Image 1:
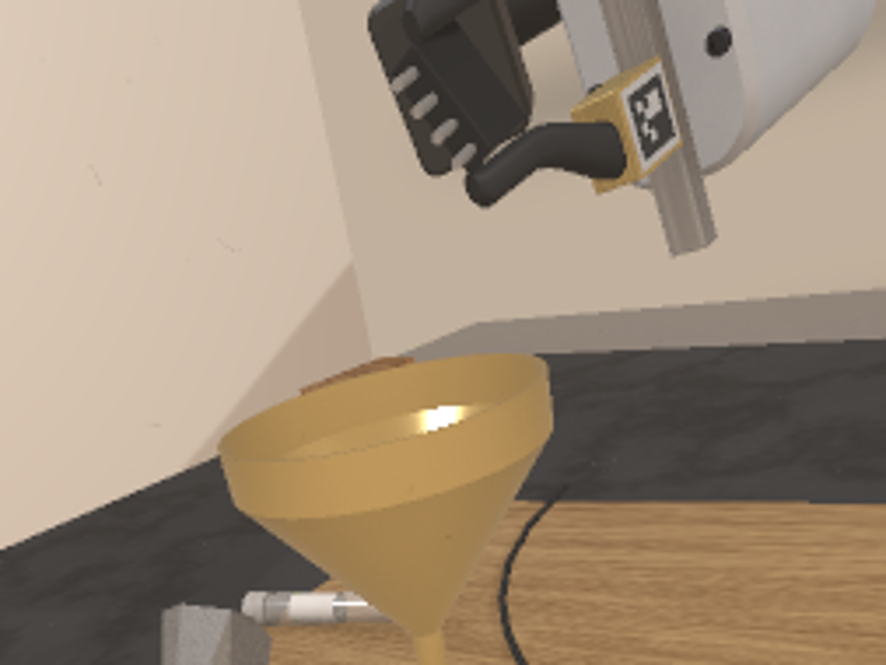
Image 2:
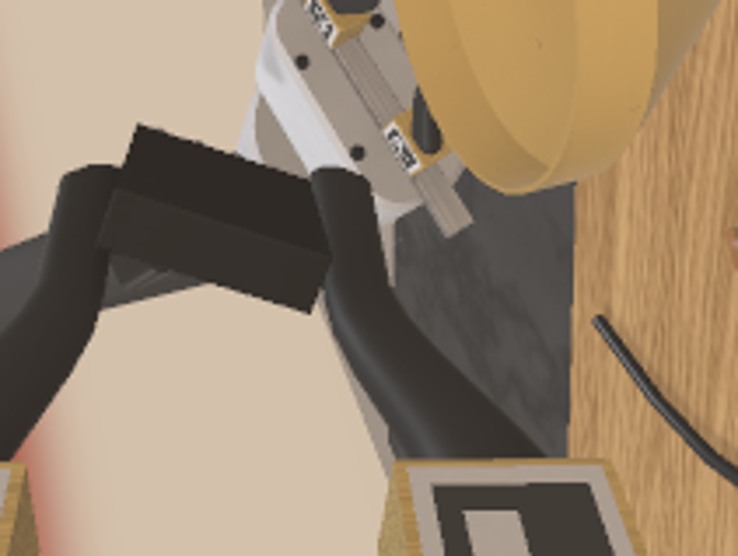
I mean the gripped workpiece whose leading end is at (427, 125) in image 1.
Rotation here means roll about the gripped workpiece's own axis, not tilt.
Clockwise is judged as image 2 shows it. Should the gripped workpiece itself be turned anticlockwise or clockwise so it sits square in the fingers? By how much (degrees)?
anticlockwise, 18 degrees
